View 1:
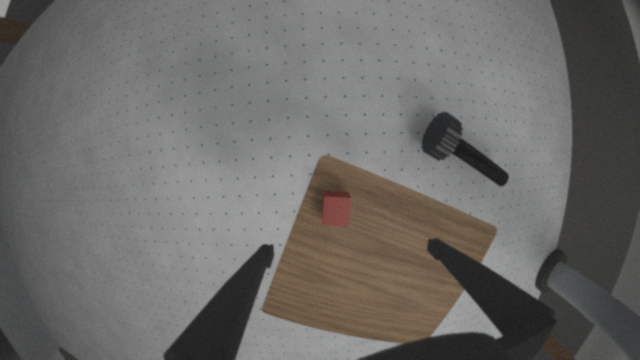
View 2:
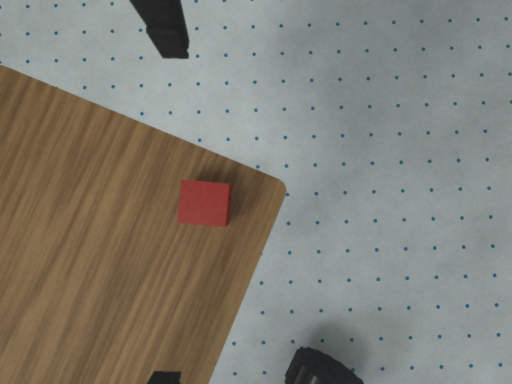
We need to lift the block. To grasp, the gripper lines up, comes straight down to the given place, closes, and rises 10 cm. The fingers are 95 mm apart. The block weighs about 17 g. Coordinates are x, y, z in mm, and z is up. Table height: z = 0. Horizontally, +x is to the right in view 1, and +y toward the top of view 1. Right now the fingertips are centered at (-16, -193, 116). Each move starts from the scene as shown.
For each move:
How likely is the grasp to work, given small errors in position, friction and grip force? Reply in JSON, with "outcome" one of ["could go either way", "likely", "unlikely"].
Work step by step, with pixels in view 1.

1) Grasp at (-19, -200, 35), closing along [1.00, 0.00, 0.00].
Open fingertips: (285, 217) and (386, 215)
Their height above the table: 35 mm
Way in: clear.
Between the pads: nothing. They close 10 mm short of it.
Answer: {"outcome": "unlikely"}

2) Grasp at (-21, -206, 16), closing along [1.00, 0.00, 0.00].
Open fingertips: (286, 216) and (379, 215)
Their height above the table: 16 mm
Way in: clear.
The fingers overlap it by 10 mm from their tips.
Width at the pads: 26 mm
Once gripped, the pads press on it about 5° from head-on.
Weight: about 17 g
Center of mass: (335, 207), 8 mm horizontally from the middle of where it's gripped
The pads can hold that.
Answer: {"outcome": "likely"}

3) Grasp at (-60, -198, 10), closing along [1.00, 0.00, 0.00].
Open fingertips: (249, 206) and (341, 206)
Their height above the table: 10 mm
Way in: a finger hits the block at (343, 207).
Answer: {"outcome": "unlikely"}

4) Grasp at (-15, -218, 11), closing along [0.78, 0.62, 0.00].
Open fingertips: (303, 250) and (375, 197)
Their height above the table: 11 mm
Way in: clear.
The fingers overlap it by 14 mm from their tips.
They only catch its edge, so the first finger pushes it aside.
Answer: {"outcome": "unlikely"}

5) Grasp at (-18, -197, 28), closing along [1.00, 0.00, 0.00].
Open fingertips: (287, 211) and (386, 210)
Their height above the table: 28 mm
Way in: clear.
Between the pads: nothing. They close 3 mm short of it.
Answer: {"outcome": "unlikely"}

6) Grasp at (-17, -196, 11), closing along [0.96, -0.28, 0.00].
Open fingertips: (291, 192) and (379, 216)
Their height above the table: 11 mm
Way in: clear.
The fingers overlap it by 15 mm from their tips.
Width at the pads: 27 mm
Once gripped, the pads press on it about 10° from head-on.
Weight: about 17 g
Center of mass: (335, 207), 3 mm horizontally from the middle of where it's gripped
The pads can hold that.
Answer: {"outcome": "likely"}

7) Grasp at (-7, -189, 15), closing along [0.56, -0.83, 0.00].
Open fingertips: (321, 159) and (371, 234)
Their height above the table: 15 mm
Way in: clear.
The fingers overlap it by 11 mm from their tips.
They meet a corner or a slope.
That's too steep for friction to hold.
Answer: {"outcome": "unlikely"}

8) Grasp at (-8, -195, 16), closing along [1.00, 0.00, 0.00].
Open fingertips: (298, 205) and (392, 203)
Their height above the table: 16 mm
Way in: clear.
The fingers overlap it by 10 mm from their tips.
Width at the pads: 26 mm
Once gripped, the pads press on it head-on.
Weight: about 17 g
Center of mass: (335, 207), 4 mm horizontally from the middle of where it's gripped
The pads can hold that.
Answer: {"outcome": "likely"}
